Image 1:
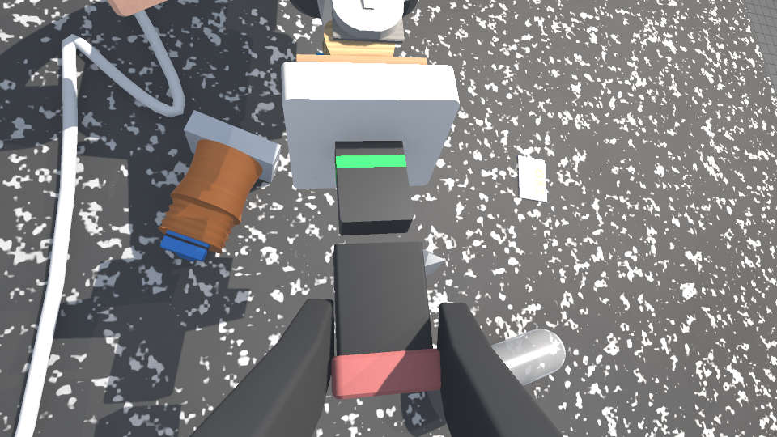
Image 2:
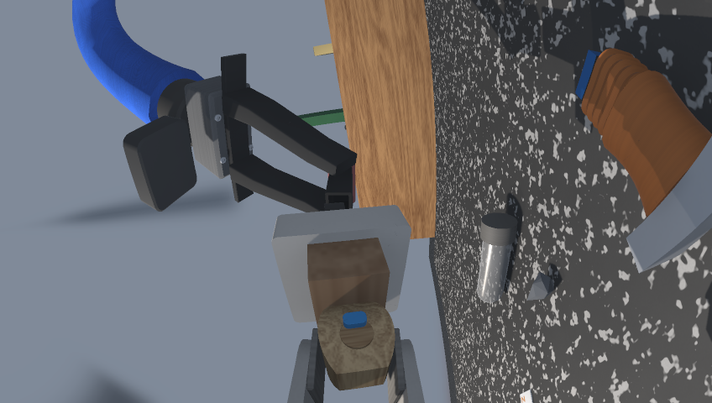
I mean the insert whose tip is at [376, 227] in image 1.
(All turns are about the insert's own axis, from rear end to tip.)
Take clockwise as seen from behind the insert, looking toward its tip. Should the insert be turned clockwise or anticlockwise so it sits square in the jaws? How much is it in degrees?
0°
